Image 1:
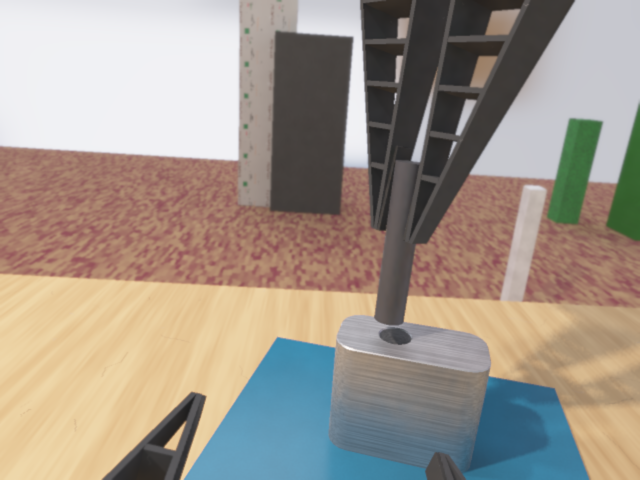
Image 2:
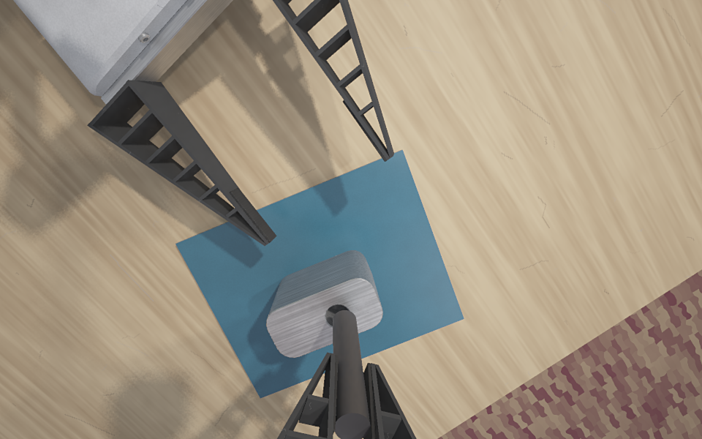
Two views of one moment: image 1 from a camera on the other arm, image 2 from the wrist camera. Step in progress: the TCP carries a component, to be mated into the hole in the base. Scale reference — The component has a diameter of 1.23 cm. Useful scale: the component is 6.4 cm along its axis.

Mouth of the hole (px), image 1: [395, 335]
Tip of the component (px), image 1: [388, 319]
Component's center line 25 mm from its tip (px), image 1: [397, 261]
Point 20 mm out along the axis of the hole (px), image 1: [401, 291]
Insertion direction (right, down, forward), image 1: [-0.06, 0.94, 0.32]
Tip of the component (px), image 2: [344, 320]
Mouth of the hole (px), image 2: [337, 316]
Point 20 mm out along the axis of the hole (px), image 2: [338, 336]
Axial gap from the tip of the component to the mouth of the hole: 7.1 mm
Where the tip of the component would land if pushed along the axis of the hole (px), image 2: [344, 314]
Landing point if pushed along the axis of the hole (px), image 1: [387, 334]
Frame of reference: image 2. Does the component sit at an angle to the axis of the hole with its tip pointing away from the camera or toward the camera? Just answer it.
Toward
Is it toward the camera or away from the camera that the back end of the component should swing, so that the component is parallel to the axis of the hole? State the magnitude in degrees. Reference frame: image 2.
4° toward
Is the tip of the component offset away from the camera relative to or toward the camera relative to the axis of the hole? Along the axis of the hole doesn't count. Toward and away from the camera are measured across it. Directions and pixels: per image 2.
Toward
